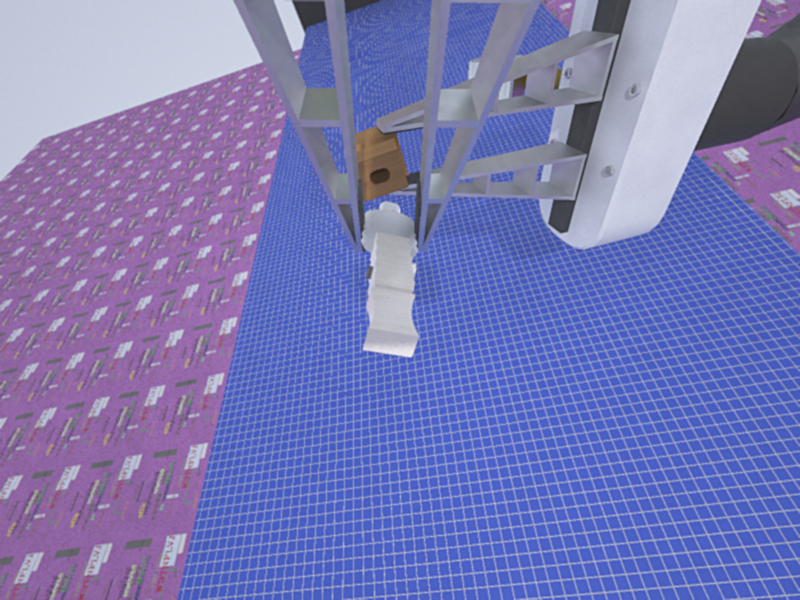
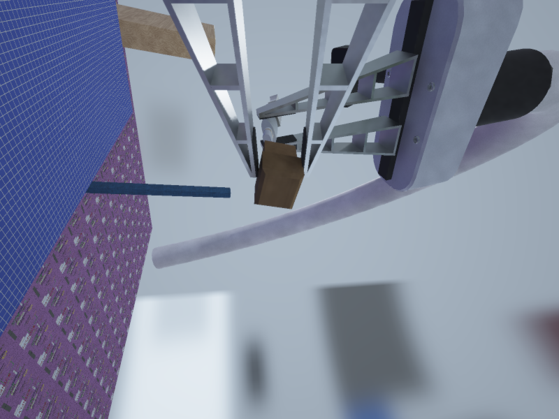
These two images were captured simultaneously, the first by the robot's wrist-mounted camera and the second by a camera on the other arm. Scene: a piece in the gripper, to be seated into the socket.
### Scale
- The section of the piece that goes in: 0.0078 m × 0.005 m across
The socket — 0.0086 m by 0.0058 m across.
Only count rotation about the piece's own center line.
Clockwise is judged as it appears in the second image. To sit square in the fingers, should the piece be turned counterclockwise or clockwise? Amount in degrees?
13 degrees clockwise

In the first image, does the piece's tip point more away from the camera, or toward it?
Away

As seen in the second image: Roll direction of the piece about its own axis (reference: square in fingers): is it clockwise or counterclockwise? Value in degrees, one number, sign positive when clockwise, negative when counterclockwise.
-13

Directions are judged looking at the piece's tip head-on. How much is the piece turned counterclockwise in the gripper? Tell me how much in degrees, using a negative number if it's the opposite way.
13

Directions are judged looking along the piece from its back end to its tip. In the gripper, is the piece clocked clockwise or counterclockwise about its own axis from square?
Clockwise

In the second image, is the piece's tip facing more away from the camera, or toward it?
Toward
